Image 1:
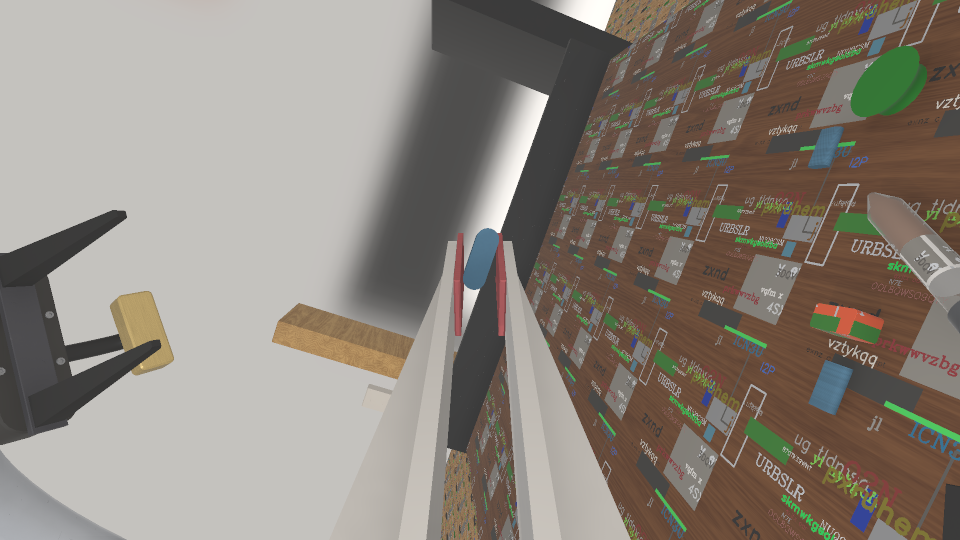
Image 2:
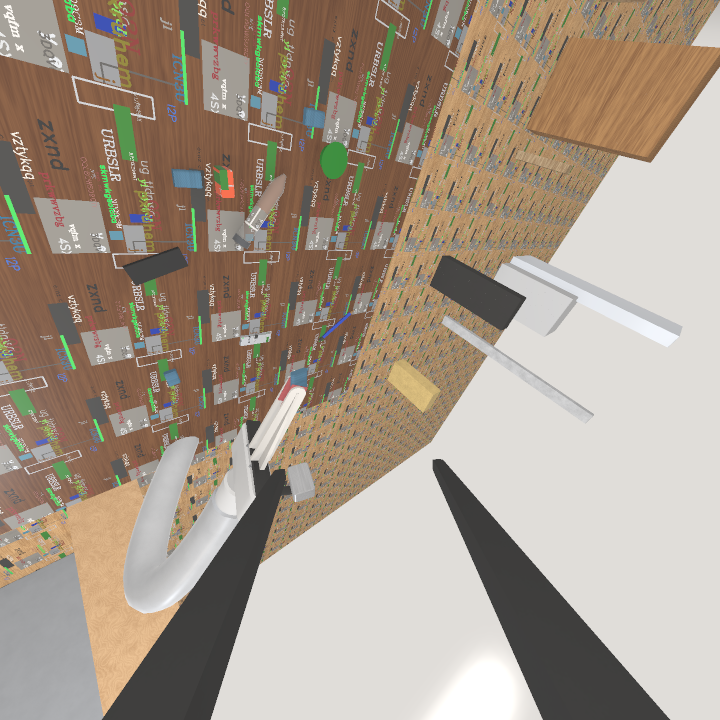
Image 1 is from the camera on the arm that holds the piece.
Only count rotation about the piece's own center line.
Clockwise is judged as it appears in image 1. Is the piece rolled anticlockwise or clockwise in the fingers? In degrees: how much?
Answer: 19 deg clockwise
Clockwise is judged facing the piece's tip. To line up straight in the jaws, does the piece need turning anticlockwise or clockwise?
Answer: clockwise
